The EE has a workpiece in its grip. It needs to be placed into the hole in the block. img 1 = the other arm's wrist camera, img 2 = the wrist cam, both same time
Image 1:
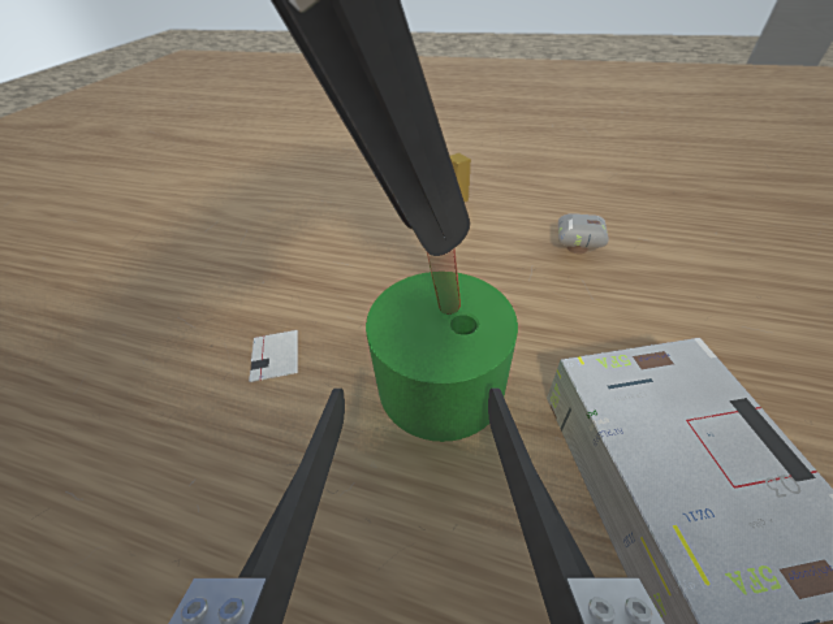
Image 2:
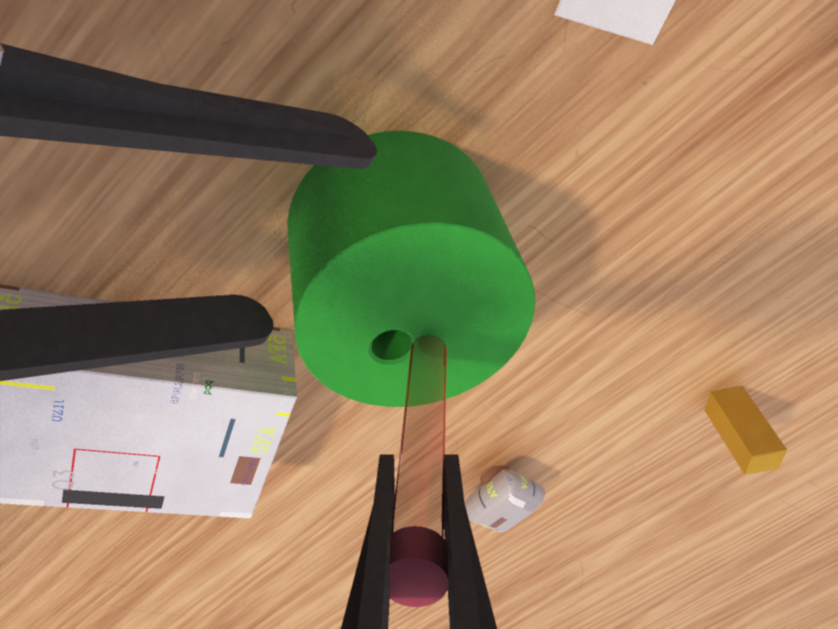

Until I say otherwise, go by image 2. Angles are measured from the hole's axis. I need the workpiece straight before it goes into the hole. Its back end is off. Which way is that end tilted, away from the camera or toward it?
Toward the camera.

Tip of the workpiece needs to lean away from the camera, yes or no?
No

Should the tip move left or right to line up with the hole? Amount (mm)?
Left, 12.2 mm

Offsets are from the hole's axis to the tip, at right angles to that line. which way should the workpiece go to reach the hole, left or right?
left

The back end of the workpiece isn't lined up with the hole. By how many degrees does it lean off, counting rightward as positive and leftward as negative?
-9.8°

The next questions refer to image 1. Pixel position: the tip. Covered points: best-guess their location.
(449, 305)

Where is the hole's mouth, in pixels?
(463, 323)

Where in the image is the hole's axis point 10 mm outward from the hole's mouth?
(464, 310)

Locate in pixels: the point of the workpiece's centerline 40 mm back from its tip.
(443, 266)

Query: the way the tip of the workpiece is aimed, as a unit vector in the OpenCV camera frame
[0.15, 0.43, 0.89]

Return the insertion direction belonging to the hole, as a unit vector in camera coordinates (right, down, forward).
[0.04, 0.70, 0.72]

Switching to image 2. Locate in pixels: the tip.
(428, 349)

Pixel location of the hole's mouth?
(392, 347)

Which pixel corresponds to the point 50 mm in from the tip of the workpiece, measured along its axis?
(423, 437)

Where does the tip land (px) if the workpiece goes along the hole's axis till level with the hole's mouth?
(426, 340)

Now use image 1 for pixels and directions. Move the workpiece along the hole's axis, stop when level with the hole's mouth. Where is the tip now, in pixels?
(449, 310)
